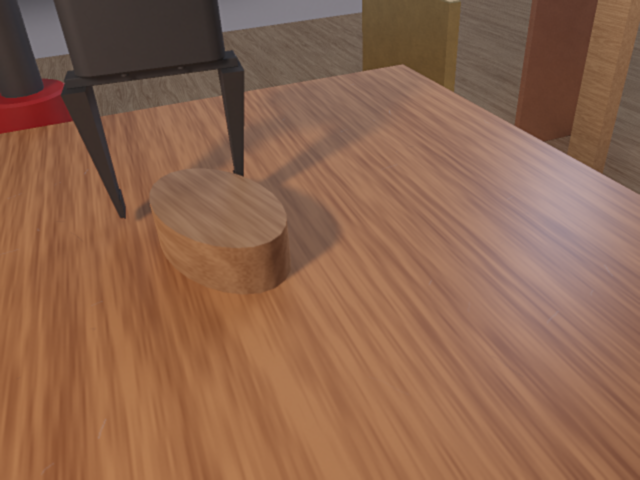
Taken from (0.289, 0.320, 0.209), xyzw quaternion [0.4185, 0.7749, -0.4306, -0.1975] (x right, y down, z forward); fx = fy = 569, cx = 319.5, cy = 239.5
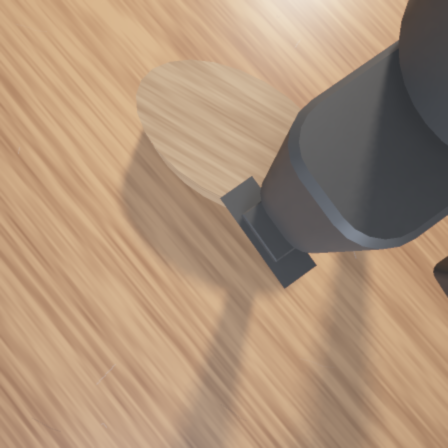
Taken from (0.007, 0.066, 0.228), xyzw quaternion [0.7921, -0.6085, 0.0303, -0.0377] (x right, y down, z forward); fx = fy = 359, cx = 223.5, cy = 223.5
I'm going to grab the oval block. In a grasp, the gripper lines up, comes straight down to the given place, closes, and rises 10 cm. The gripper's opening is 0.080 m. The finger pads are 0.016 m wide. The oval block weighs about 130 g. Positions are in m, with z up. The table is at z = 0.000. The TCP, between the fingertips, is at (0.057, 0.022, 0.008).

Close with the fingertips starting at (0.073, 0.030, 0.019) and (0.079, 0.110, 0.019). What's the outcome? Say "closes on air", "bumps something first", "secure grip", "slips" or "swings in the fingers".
bumps something first
